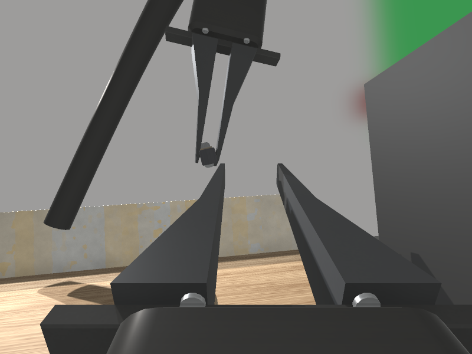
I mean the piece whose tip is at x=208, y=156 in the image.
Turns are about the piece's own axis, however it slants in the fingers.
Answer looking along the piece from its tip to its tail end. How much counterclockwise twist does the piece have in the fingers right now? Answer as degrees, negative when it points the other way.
22.1

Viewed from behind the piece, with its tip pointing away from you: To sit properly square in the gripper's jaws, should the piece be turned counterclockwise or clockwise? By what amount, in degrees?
22.1° counterclockwise

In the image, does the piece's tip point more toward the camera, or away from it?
toward

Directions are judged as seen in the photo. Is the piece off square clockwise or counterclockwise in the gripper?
counterclockwise
